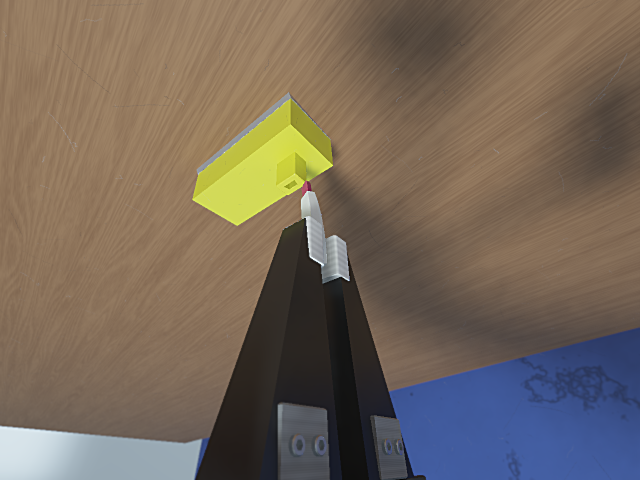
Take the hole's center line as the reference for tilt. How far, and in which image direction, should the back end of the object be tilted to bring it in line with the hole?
6° to the left

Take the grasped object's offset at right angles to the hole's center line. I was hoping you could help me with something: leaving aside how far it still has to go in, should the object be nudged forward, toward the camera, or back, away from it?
back

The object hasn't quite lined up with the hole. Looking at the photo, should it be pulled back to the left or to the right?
It should be pulled back to the left.

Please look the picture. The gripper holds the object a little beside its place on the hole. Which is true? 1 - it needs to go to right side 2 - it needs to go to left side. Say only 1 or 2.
2

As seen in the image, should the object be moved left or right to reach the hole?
Left

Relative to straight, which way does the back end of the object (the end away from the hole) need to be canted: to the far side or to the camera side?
Camera side

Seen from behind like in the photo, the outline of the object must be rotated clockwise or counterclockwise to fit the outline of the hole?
clockwise
